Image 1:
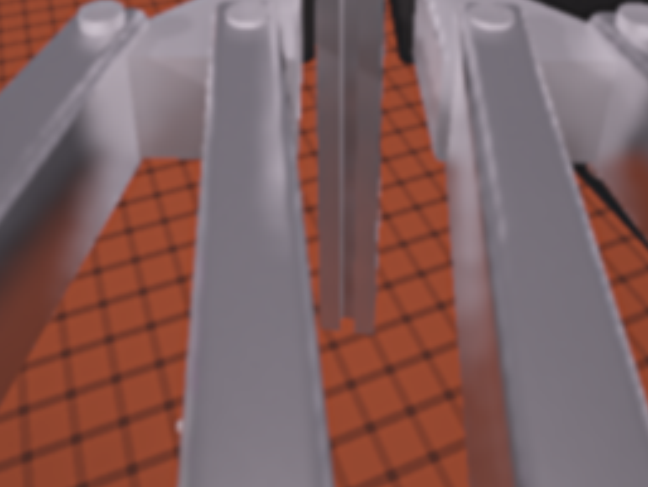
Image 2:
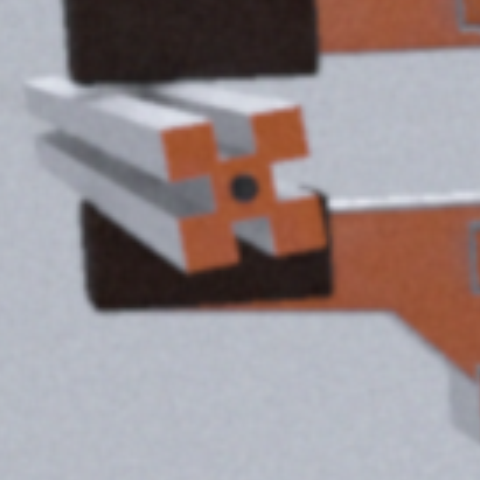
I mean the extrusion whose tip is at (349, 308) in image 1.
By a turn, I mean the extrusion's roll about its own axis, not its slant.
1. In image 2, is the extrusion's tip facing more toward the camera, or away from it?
toward
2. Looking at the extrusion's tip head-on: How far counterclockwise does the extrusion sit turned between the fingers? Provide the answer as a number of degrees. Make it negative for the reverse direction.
7
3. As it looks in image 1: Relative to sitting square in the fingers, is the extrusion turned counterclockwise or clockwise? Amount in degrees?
clockwise, 7°
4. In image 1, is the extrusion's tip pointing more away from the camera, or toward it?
away
